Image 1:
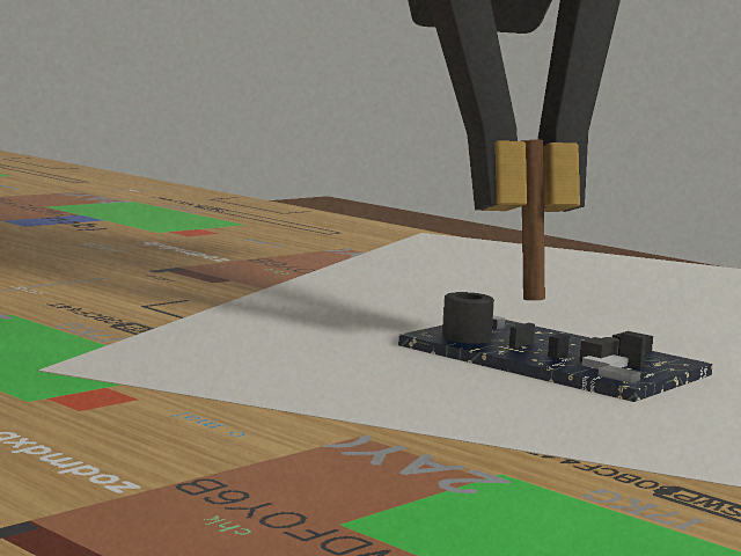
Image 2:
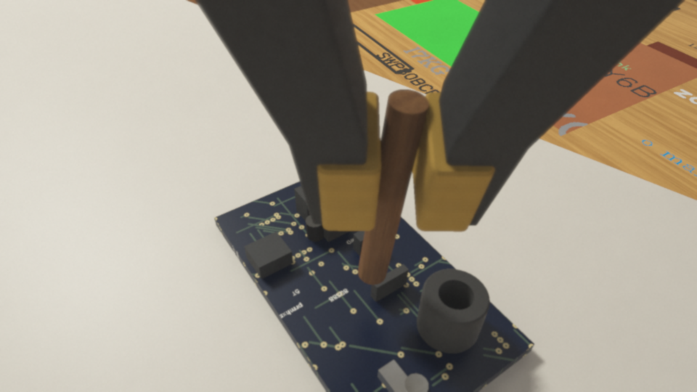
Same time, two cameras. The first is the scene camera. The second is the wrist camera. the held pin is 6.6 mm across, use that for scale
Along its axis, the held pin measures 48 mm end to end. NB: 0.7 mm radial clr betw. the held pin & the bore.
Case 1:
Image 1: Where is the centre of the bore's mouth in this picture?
(469, 296)

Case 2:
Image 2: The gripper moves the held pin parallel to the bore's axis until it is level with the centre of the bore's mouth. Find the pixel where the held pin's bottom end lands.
(372, 273)

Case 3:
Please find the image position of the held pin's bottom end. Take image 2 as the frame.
(372, 272)

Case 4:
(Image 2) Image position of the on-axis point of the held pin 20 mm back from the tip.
(384, 216)

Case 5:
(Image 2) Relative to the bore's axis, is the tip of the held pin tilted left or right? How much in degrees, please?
5° left

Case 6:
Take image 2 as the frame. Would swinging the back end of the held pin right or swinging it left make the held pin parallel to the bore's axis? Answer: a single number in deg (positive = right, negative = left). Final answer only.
-5

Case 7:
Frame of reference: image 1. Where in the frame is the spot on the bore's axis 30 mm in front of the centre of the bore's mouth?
(476, 198)

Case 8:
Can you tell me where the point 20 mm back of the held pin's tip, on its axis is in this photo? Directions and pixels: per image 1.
(533, 233)

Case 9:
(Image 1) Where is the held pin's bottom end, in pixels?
(534, 298)

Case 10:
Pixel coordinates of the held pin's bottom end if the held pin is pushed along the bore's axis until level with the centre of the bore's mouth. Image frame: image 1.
(534, 300)

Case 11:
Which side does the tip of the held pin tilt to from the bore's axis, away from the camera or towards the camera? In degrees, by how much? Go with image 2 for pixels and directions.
2° away

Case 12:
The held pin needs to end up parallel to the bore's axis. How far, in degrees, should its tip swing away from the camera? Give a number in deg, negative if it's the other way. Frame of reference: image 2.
-2

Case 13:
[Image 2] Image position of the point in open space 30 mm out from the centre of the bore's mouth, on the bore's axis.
(483, 198)

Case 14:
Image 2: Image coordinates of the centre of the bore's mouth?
(456, 294)

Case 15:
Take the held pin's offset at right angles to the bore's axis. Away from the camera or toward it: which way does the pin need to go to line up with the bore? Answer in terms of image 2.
toward

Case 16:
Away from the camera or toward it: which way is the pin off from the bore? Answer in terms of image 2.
away

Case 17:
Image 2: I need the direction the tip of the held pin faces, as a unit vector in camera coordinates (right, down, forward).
[-0.09, 0.67, 0.73]

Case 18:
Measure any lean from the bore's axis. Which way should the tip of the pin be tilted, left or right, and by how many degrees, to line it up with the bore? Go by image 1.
Left, 5 degrees
